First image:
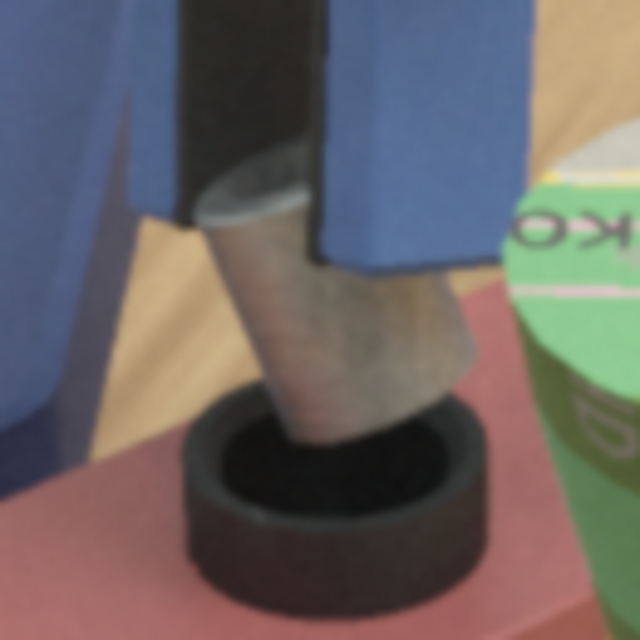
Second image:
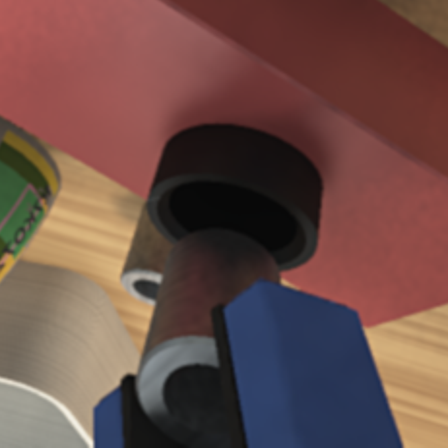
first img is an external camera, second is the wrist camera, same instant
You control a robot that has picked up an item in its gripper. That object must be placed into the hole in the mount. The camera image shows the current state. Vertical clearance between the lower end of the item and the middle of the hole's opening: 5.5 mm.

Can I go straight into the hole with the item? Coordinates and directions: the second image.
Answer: Not yet. Swing the item's back end 3° left and 24° away from the camera, pivoting on its leading end. Move the item 3.8 mm toward the camera. Then slide it straight in.
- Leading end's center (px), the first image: (382, 389)
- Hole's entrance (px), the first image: (334, 446)
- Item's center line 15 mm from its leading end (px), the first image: (306, 210)
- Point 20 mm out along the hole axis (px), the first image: (328, 213)
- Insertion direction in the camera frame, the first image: [0.03, 0.76, 0.65]
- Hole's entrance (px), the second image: (229, 226)
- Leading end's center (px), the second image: (222, 279)
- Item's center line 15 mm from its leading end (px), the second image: (209, 372)
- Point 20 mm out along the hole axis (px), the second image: (196, 384)
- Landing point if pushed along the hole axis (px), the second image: (229, 241)
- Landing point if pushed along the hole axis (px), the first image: (383, 452)
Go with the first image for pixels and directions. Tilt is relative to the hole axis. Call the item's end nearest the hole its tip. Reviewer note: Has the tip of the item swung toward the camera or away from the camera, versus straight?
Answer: The tip has swung 12° toward the camera.
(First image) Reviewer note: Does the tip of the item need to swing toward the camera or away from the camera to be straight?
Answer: The tip needs to swing 12° away from the camera.
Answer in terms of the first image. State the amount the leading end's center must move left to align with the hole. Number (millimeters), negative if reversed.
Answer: +3.7
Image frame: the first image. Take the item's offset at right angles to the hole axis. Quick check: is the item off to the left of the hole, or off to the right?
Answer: It's off to the right.
